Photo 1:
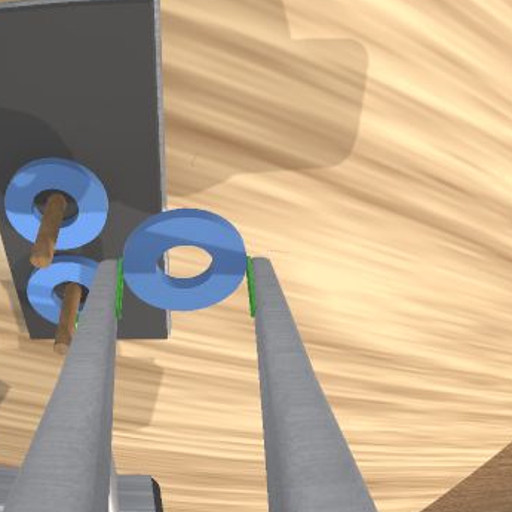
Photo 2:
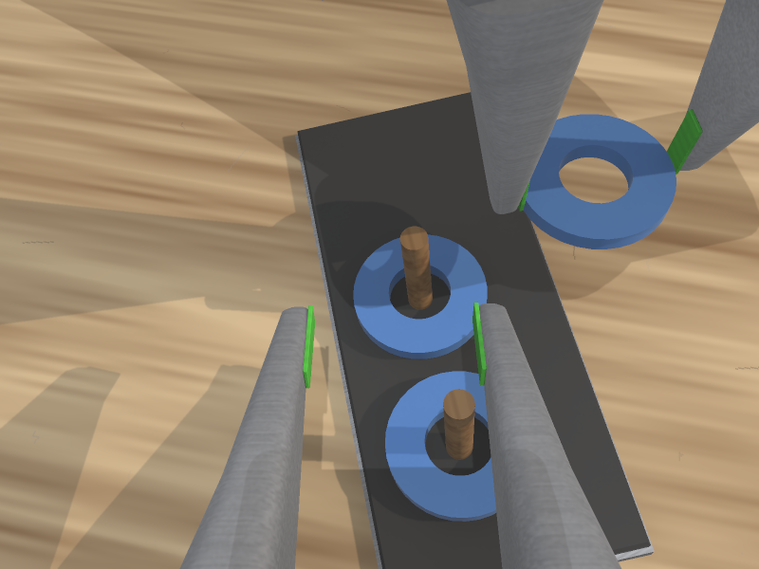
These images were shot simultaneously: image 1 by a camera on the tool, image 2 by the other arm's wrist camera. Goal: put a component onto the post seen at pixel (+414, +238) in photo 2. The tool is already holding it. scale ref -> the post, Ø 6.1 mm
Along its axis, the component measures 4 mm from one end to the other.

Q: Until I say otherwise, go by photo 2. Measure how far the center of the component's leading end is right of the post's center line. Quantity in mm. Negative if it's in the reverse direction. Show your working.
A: Leading end at (591, 185), post at (414, 238)
Gap along the axis ≈ 1.9 mm
Pushed straight on, it lands at (590, 190)
Its miss has a component of 171.6 px right
Scale that way ≈ 4.63 px/mm
Offset = 171.6 / 4.63 = 37.1 mm
So: +37.1
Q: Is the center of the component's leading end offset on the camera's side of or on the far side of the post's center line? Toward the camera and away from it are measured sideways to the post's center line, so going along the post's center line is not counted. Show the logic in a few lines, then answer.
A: Photo 2: leading end at (591, 185), post at (414, 238)
Photo 1: leading end at (184, 257), post at (40, 260)
Let g be the gap along the axis, d the offset away from photo 2's camera, and s the offset to the right in photo 2
s ≈ 37.1 mm
In photo 2 it looks 7.2 mm out along the axis: 0.53 g + 0.83 d - 0.18 s = 7.2
In photo 1 it looks -10.9 mm out along the axis: 0.68 g - 0.73 d - 0.02 s = -10.9
Solving: g = 1.8 mm, d = 15.6 mm
So: far side
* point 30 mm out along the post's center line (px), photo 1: (19, 341)
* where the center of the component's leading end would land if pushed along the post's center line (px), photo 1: (184, 253)
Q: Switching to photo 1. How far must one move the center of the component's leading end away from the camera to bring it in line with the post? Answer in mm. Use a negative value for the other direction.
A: +9.5
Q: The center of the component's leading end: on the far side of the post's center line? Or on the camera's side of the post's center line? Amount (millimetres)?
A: 9.5 mm to the camera's side
